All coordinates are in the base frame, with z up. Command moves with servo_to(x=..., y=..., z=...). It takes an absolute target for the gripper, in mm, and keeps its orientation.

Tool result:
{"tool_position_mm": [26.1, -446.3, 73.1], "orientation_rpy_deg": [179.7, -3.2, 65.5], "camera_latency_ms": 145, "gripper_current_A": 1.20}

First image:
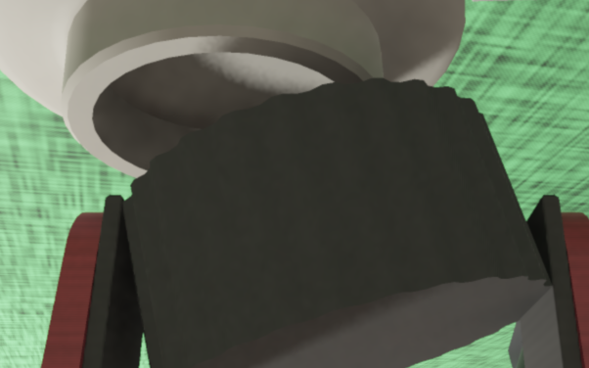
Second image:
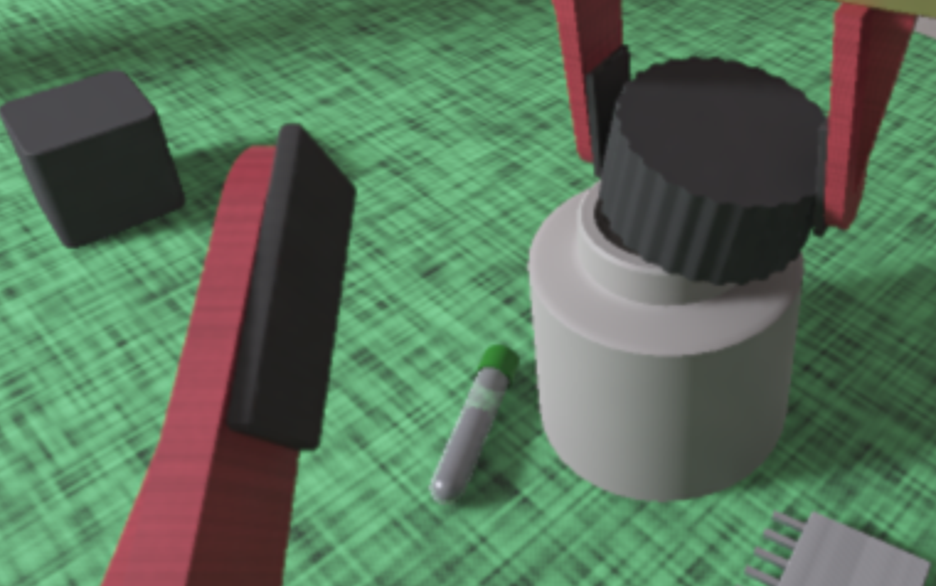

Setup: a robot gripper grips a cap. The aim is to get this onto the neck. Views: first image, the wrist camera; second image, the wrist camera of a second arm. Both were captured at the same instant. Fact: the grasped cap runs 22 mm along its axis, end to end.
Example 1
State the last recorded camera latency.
145 ms
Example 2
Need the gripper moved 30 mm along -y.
servo_to(x=26.1, y=-476.3, z=73.1)
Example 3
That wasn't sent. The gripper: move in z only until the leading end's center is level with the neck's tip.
servo_to(x=26.1, y=-446.3, z=65.7)
